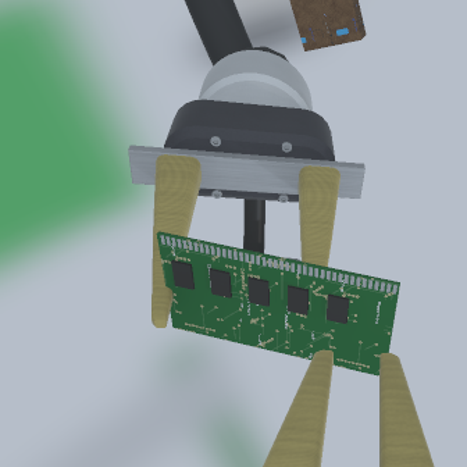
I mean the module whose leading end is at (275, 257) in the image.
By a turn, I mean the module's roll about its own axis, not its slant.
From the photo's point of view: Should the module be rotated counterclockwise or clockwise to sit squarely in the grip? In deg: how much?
counterclockwise, 19°

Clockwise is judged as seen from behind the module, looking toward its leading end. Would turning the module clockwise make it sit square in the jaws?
yes

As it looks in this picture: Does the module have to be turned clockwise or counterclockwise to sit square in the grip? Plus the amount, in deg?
counterclockwise, 19°

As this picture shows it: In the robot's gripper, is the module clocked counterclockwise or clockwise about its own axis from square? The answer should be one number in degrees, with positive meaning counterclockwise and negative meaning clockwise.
-19
